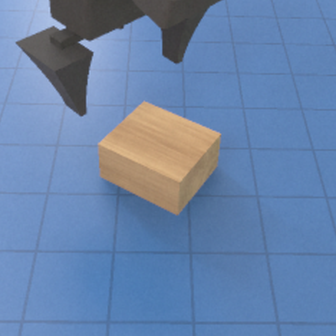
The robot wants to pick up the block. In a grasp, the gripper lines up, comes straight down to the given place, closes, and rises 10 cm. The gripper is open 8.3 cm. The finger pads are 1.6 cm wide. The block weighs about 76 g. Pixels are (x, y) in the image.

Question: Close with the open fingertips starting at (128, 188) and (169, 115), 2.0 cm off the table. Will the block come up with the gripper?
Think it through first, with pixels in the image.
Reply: Way in: clear.
The fingers overlap it by 1.3 cm from their tips.
Width at the pads: 6.1 cm
Once gripped, the pads press on it about 10° from head-on.
Weight: about 76 g
Center of mass: (160, 155), 0.8 cm horizontally from the middle of where it's gripped
The pads can hold that.
Answer: Yes
